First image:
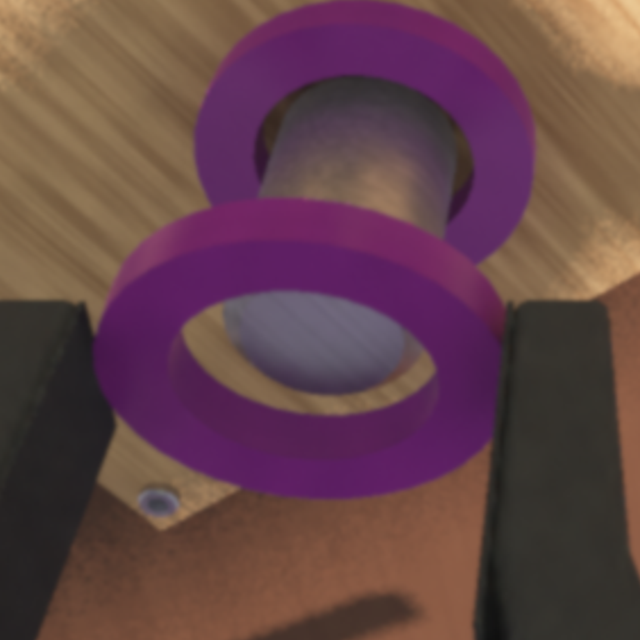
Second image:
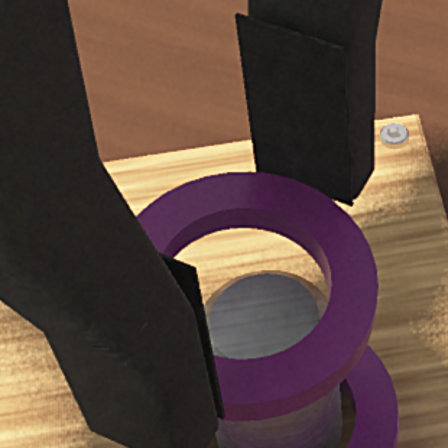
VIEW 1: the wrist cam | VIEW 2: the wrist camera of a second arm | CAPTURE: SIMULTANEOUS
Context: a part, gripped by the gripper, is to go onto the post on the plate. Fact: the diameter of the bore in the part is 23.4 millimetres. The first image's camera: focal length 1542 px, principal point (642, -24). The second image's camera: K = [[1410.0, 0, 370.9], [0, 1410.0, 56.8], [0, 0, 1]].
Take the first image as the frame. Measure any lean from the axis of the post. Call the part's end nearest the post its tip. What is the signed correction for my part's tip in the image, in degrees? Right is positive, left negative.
1.9°
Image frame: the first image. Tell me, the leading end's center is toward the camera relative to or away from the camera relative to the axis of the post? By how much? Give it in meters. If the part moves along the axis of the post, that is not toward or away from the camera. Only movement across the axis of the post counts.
0.0029 m toward
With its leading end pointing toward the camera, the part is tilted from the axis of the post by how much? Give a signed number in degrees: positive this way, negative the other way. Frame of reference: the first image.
6.4
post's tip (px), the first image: (322, 338)
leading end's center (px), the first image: (313, 334)
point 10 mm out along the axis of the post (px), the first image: (301, 421)
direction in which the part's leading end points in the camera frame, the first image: [0.00, -0.62, 0.79]
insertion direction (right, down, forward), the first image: [0.00, -0.52, 0.85]
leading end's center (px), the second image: (243, 300)
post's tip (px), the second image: (263, 318)
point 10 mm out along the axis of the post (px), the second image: (257, 276)
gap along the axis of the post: 0.0026 m
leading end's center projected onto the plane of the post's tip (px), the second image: (244, 311)
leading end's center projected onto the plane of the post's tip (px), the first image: (318, 314)
